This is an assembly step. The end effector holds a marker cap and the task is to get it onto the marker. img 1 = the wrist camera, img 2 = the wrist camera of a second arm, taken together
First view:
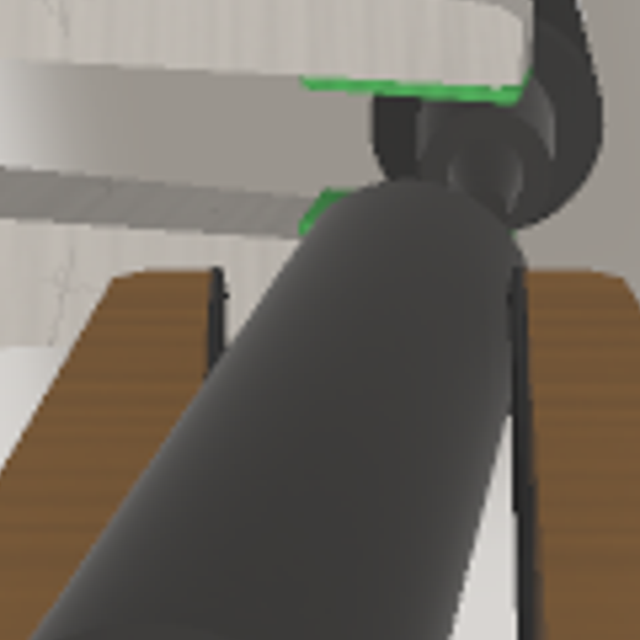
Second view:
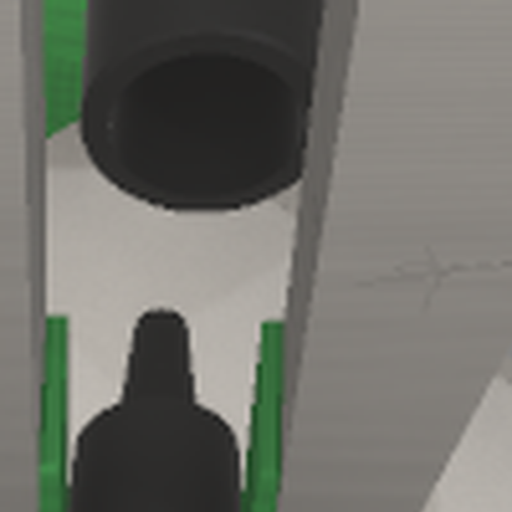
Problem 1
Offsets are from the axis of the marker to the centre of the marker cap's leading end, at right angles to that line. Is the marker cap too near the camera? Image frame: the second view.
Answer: Yes
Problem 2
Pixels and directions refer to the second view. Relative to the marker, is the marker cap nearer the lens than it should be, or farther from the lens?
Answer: Nearer
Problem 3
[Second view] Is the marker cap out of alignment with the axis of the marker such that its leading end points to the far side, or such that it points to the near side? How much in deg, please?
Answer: far side, 6°
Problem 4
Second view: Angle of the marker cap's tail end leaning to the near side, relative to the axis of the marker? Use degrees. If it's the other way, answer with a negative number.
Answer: 6
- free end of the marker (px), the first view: (485,212)
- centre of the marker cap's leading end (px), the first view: (410,296)
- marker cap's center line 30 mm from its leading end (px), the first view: (311,517)
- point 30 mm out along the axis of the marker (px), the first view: (483,388)
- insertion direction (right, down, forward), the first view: [0.09, -0.35, 0.93]
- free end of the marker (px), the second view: (161,328)
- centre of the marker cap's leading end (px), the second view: (205,128)
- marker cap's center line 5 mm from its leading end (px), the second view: (208,57)
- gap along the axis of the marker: 11.0 mm
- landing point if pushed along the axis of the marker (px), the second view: (201,272)
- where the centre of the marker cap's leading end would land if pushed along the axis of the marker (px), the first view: (417,240)
